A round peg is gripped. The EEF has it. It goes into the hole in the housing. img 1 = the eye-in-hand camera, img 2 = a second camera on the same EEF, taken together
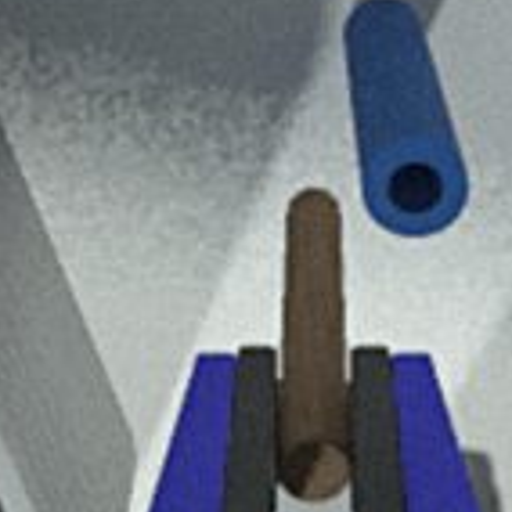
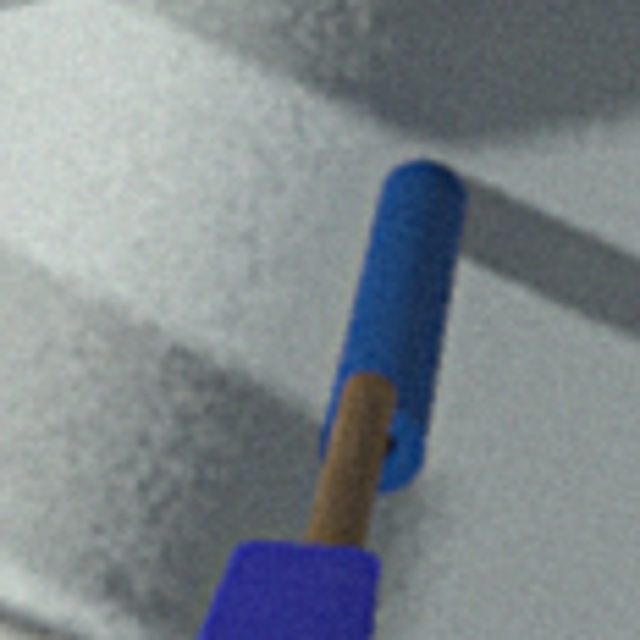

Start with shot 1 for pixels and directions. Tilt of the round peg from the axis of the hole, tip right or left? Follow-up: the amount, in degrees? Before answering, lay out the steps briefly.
Tip at (313, 211)
30 mm back along its center line: (313, 417)
If it were straight, that would be at (322, 415)
The difference has a component of 8.6 px left
At about 16.85 px/mm, that's 8.6 / 16.85 = 0.5 mm
Its tail end leans asin(0.5 / 30) = 1° that way, so its tip points right
=> 1° right

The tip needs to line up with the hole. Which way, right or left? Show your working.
Tip at (313, 211), hole at (415, 188)
Gap along the axis ≈ 4.2 mm
Pushed straight in, it lands at (312, 190)
Its miss has a component of 102.1 px left
Scale that way ≈ 12.34 px/mm
Offset = 102.1 / 12.34 = 8.3 mm
=> right
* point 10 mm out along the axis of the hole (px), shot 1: (426, 240)
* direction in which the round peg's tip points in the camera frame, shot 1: [0.00, -0.28, 0.96]
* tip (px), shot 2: (369, 393)
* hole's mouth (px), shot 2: (372, 450)
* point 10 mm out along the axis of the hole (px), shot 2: (356, 526)
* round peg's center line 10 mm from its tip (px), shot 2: (352, 467)
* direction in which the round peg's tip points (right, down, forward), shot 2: [0.02, -0.32, 0.95]
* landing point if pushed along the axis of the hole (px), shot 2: (375, 364)
